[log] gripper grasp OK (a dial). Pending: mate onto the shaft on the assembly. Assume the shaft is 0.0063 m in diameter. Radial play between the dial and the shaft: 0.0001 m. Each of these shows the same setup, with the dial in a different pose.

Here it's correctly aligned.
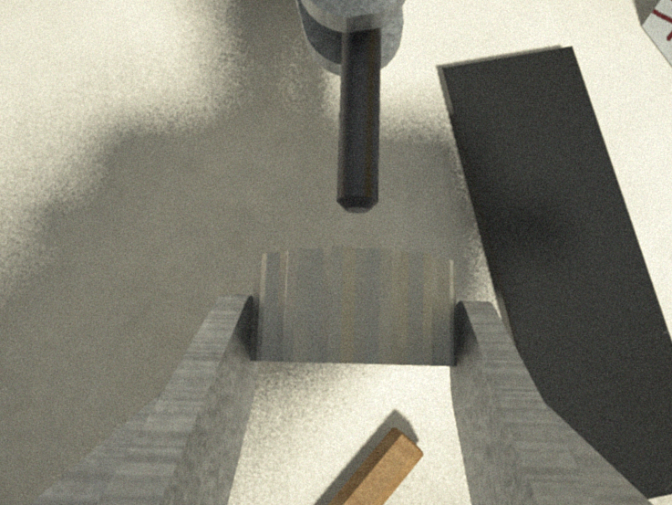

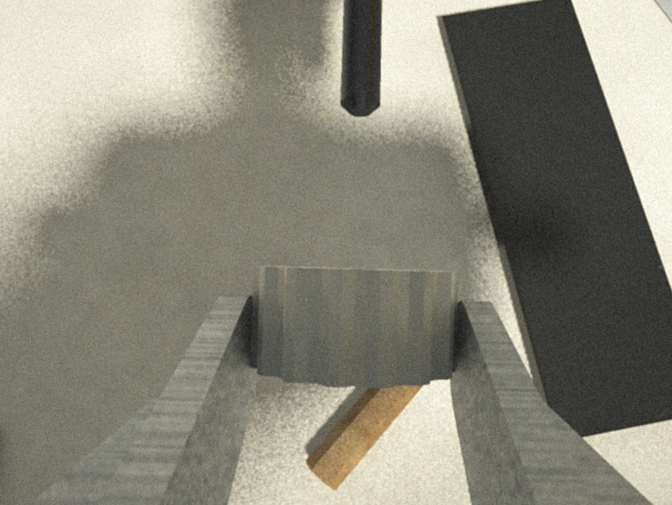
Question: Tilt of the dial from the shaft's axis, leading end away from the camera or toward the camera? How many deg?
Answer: toward, 10 deg
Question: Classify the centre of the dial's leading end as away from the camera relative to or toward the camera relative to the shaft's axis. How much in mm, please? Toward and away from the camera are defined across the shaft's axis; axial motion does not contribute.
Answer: toward, 2.0 mm
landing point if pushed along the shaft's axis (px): [359, 106]
